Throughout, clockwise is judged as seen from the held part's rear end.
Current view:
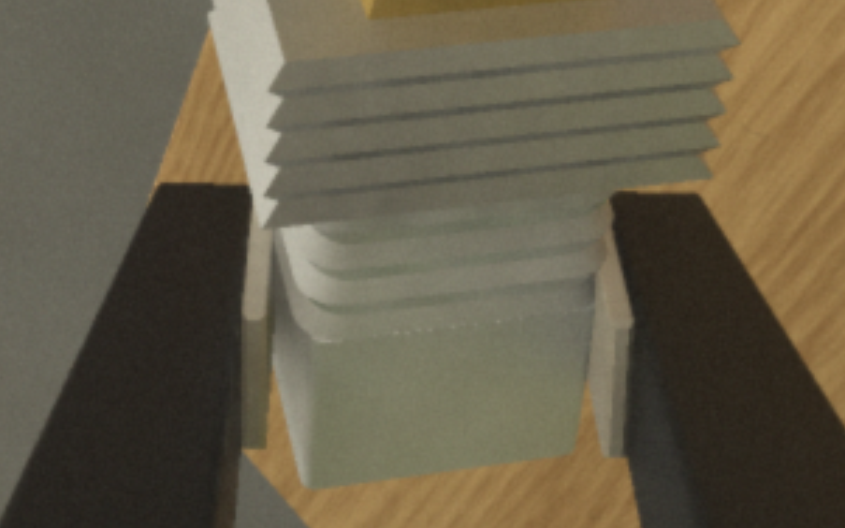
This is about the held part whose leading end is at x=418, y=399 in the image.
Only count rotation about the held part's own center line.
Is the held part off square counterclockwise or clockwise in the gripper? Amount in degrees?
13° counterclockwise
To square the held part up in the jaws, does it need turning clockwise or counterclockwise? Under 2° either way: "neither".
Clockwise
